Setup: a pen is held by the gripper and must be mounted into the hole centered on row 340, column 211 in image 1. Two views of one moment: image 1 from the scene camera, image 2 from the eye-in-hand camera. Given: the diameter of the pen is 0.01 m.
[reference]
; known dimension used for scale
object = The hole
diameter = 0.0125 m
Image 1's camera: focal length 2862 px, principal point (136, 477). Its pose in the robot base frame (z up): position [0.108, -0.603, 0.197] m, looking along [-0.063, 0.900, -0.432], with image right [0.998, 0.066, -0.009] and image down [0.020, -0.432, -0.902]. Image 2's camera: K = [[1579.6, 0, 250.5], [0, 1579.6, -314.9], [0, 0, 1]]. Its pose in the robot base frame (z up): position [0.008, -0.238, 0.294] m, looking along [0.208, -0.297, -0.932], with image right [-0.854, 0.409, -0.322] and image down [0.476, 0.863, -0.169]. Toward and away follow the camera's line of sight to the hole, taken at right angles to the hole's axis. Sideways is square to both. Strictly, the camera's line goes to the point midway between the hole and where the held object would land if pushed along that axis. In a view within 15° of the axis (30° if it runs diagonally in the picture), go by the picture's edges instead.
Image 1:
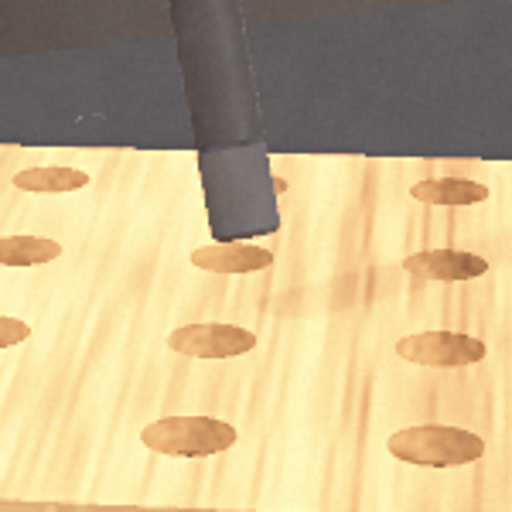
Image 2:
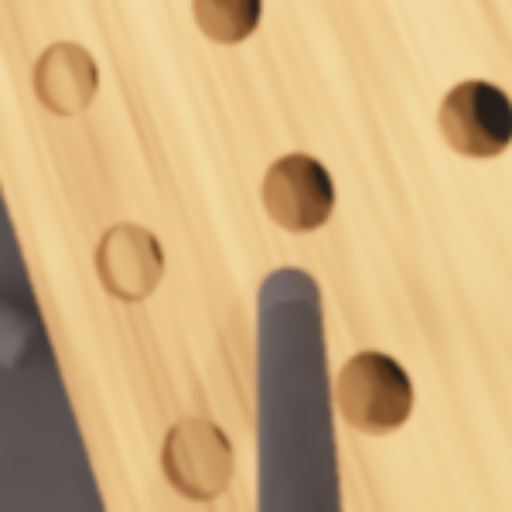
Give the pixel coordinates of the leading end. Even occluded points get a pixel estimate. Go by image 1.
(247, 237)
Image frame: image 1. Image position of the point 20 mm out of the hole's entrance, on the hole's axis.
(211, 203)
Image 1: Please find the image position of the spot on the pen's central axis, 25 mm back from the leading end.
(214, 60)
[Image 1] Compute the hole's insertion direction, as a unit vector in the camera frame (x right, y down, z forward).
[0.01, 0.90, 0.43]
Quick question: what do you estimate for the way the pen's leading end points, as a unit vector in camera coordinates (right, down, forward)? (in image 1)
[0.19, 0.98, 0.11]
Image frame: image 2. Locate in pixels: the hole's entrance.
(298, 192)
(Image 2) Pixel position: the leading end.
(289, 295)
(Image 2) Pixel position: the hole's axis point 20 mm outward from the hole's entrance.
(258, 210)
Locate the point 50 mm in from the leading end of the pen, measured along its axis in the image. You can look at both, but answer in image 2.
(297, 462)
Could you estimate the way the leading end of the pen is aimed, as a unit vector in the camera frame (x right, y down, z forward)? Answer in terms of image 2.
[0.00, -0.01, 1.00]
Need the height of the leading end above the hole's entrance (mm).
10.2 mm
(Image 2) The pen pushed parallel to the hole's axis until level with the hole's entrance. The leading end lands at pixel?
(308, 283)
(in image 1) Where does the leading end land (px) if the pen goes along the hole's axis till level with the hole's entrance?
(246, 305)
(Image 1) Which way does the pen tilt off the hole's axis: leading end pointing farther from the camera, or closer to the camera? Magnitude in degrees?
closer, 18.7°
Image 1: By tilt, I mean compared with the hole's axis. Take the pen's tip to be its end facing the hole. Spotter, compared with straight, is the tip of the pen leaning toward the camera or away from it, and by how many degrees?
Toward the camera, 18.7°
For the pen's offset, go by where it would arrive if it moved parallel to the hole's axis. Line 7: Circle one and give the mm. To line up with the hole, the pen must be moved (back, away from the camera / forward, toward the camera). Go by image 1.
Forward, toward the camera, 12.9 mm
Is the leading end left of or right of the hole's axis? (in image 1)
right
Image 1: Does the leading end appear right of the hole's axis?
yes
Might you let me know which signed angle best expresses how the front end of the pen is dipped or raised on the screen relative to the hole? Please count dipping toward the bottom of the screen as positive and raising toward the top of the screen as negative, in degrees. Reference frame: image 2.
-18.5°
